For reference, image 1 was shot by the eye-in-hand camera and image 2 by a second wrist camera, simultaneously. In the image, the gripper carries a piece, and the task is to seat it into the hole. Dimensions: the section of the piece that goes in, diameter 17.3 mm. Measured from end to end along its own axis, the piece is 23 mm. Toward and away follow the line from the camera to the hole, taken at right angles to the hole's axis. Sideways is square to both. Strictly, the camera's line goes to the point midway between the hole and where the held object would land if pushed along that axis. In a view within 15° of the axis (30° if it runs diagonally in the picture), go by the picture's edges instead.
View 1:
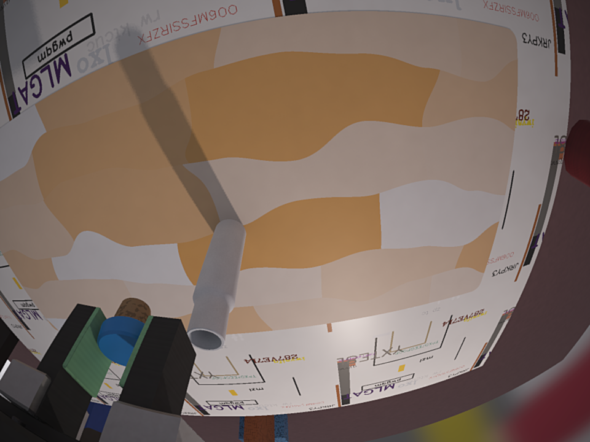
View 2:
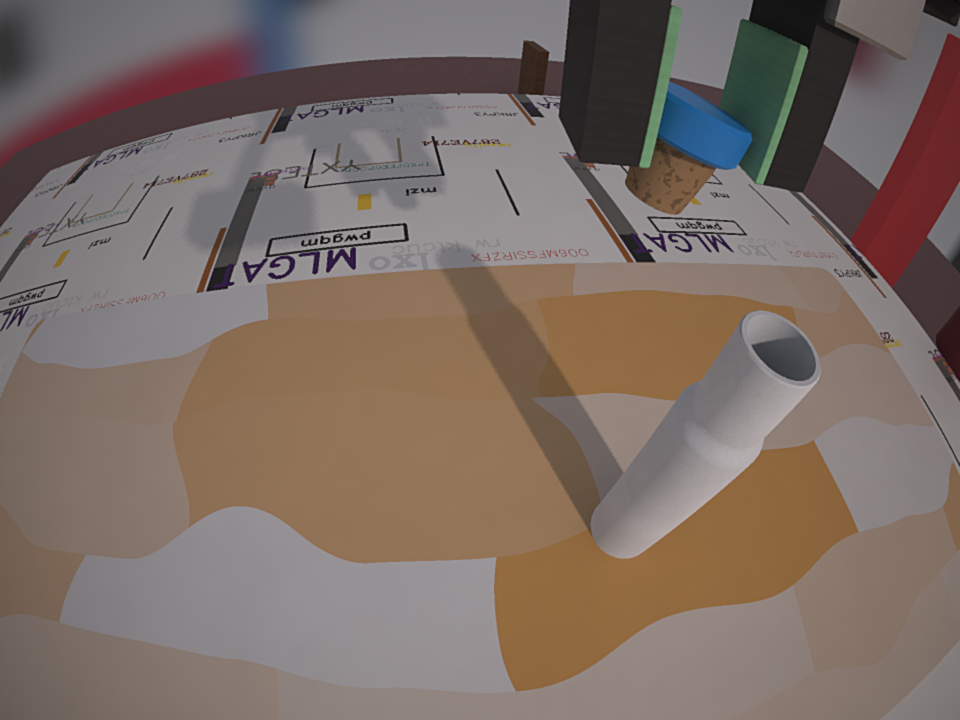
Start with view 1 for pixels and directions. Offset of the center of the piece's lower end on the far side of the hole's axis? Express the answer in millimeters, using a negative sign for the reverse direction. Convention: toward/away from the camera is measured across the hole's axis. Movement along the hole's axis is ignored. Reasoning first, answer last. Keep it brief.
View 1: leading end at [135, 309], hole at [205, 340]
View 2: leading end at [653, 195], hole at [782, 346]
Let g be the gap along the axis, d the offset away from view 1's camera, and s the offset to the right in view 1
s ≈ -36.1 mm
In view 1 it looks -4.8 mm out along the axis: 0.83 g + 0.55 d + 0.08 s = -4.8
In view 2 it looks 9.3 mm out along the axis: 0.84 g - 0.5 d + 0.23 s = 9.3
Solving: g = 9.9 mm, d = -18.5 mm
Answer: -18.5
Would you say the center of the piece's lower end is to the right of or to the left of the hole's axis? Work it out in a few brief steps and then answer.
Leading end at [135, 309], hole at [205, 340]
Gap along the axis ≈ 10.1 mm
Pushed straight in, it lands at [143, 293]
Its miss has a component of 73.7 px left
Scale that way ≈ 2.04 px/mm
Offset = 73.7 / 2.04 = 36.1 mm
Answer: Left
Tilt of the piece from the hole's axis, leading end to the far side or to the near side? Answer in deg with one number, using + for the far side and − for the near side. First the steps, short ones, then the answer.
If it were straight, the piece would be seen about 55° from end-on
It's seen about 49° from end-on
Its rear end leans 55 - 49 = 6° to the near side, so its leading end points to the far side
Answer: 6
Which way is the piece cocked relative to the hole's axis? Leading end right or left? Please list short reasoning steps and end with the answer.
Leading end at [135, 309]
20 mm back along its center line: [127, 345]
If it were straight, that would be at [119, 345]
The difference has a component of 7.8 px right
At about 2.5 px/mm, that's 7.8 / 2.5 = 3.1 mm
Its rear end leans asin(3.1 / 20) = 9° that way, so its leading end points left
Answer: Left
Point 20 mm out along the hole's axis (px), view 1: [198, 372]
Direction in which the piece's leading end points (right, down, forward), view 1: [-0.23, -0.48, 0.85]
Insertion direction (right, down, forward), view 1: [-0.05, -0.50, 0.87]
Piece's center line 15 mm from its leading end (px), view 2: [684, 137]
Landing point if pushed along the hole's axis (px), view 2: [641, 232]
